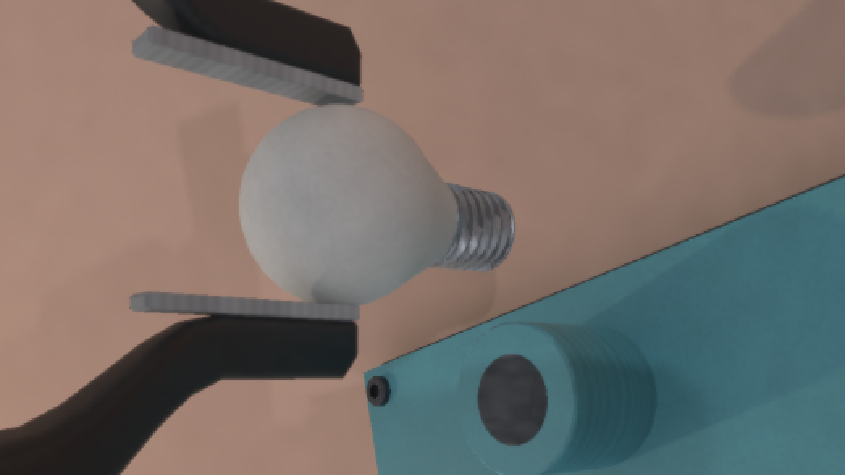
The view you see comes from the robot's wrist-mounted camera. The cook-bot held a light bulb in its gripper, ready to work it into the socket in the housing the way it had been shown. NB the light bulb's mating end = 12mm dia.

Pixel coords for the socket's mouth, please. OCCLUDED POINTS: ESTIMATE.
(510, 399)

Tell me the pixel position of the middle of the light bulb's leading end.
(487, 232)

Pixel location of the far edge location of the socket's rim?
(477, 394)

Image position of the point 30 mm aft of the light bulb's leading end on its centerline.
(317, 205)

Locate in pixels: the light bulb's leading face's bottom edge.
(484, 271)

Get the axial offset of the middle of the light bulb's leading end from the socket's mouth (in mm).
0 mm

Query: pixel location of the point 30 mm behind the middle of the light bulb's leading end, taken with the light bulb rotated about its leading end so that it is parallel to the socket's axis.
(317, 205)

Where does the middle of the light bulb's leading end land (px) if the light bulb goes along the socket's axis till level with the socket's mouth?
(488, 233)

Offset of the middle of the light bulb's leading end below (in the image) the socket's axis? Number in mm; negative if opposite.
-24

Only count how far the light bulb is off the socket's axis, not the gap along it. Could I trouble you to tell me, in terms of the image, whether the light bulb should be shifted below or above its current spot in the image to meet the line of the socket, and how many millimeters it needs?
Below, 24 mm

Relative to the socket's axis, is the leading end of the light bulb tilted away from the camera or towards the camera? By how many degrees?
0 degrees

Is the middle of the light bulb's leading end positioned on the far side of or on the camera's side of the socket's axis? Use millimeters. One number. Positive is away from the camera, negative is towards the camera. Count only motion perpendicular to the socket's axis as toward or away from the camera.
7

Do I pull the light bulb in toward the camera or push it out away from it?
Pull it in toward the camera, 7 mm.
